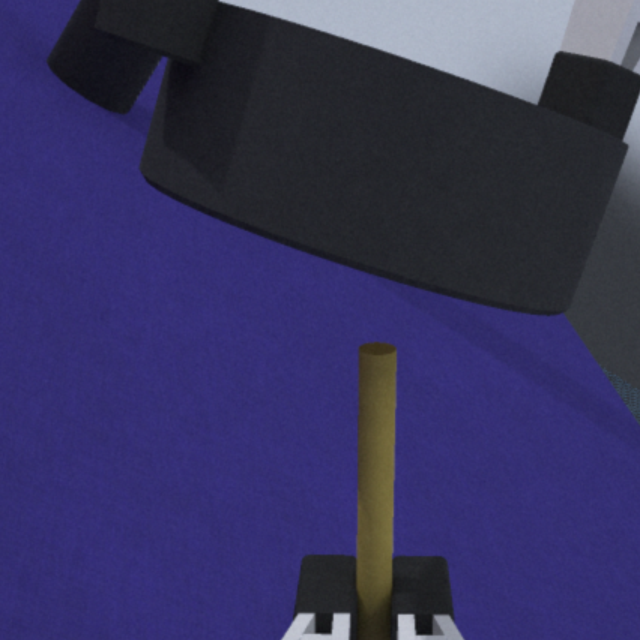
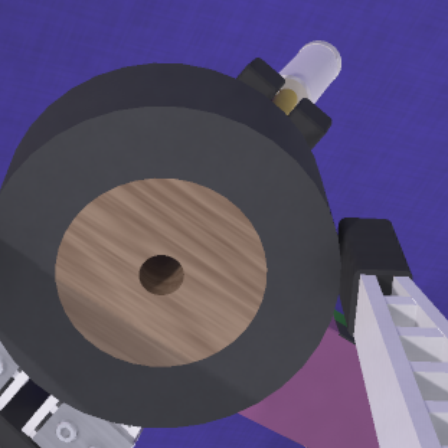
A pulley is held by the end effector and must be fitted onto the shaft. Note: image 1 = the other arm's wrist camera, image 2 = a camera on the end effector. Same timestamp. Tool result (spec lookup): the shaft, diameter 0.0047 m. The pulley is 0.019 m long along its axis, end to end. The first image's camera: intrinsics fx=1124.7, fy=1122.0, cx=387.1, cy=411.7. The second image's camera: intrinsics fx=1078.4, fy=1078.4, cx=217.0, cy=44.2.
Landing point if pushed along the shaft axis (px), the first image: [355, 353]
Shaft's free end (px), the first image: [377, 348]
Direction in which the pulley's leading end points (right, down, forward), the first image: [-0.31, 0.92, 0.23]

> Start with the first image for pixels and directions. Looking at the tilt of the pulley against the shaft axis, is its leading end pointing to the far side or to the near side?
Near side

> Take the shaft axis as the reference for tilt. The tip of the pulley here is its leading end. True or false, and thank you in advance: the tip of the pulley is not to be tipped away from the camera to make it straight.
False

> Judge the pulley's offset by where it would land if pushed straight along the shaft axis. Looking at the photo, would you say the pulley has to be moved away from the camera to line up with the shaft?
Yes

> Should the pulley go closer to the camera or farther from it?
Farther
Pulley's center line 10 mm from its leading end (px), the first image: [383, 157]
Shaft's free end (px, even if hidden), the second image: [209, 186]
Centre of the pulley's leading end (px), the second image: [164, 213]

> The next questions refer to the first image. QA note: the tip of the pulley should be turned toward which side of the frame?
Right

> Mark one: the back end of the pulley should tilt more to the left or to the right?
left
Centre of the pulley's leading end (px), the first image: [356, 241]

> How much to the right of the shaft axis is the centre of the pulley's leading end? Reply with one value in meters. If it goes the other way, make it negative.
-0.0026
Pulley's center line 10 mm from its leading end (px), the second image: [162, 243]
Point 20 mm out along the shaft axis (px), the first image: [379, 184]
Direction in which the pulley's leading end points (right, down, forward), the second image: [-0.03, -0.30, 0.95]
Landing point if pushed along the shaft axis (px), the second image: [192, 183]
